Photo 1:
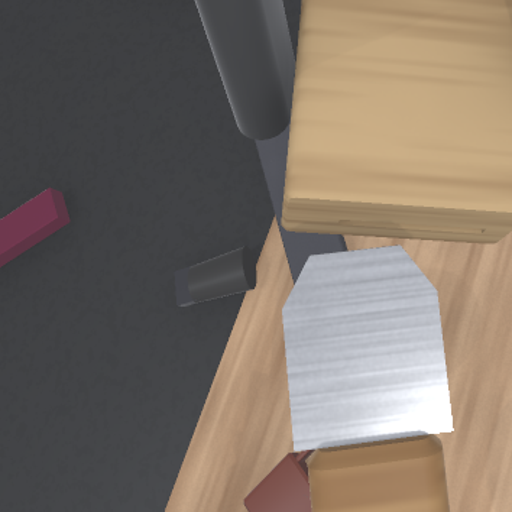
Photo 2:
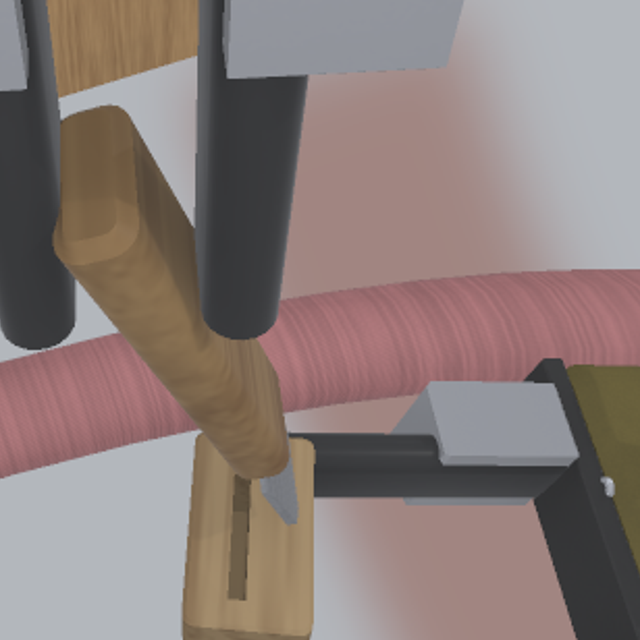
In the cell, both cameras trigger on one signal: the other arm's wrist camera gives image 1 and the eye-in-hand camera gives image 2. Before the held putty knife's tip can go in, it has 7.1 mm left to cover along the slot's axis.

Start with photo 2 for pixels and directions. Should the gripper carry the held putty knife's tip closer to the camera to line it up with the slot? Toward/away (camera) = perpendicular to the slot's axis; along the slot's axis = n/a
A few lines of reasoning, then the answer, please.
Photo 2: tip at (291, 472), slot at (239, 535)
Photo 1: tip at (355, 250), slot at (412, 226)
Let g be the gap along the axis, d the offset away from photo 2's camera, and s the offset to the right in photo 2
s ≈ 9.0 mm
In photo 2 it looks 13.3 mm out along the axis: 0.41 g + 0.91 d - 0.04 s = 13.3
In photo 1 it looks 4.1 mm out along the axis: 0.97 g - 0.06 d - 0.23 s = 4.1
Solving: g = 7.1 mm, d = 11.8 mm
=> yes
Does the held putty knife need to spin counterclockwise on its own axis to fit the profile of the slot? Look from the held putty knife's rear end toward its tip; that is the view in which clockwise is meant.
no
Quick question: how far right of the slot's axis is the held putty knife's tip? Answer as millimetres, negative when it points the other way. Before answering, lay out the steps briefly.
Tip at (291, 472), slot at (239, 535)
Gap along the axis ≈ 7.1 mm
Pushed straight in, it lands at (289, 488)
Its miss has a component of 43.9 px right
Scale that way ≈ 4.9 px/mm
Offset = 43.9 / 4.9 = 9.0 mm
=> +9.0
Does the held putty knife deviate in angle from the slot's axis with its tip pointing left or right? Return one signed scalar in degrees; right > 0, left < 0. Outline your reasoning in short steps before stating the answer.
Tip at (291, 472)
50 mm back along its center line: (230, 384)
If it were straight, that would be at (310, 336)
The difference has a component of 74.2 px left
At about 6.04 px/mm, that's 74.2 / 6.04 = 12.3 mm
Its rear end leans asin(12.3 / 50) = 14° that way, so its tip points right
=> +14
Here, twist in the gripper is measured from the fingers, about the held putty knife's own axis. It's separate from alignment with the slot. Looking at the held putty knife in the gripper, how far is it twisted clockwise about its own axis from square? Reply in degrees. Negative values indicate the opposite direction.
-1
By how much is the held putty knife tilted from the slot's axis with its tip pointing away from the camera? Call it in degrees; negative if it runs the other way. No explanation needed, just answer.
+12
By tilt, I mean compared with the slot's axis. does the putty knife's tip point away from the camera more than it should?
yes
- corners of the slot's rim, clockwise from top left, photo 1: (339, 219), (486, 229), (481, 233), (337, 224)
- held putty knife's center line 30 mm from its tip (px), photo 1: (374, 439)
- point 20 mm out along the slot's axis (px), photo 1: (409, 340)
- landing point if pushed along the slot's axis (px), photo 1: (357, 208)
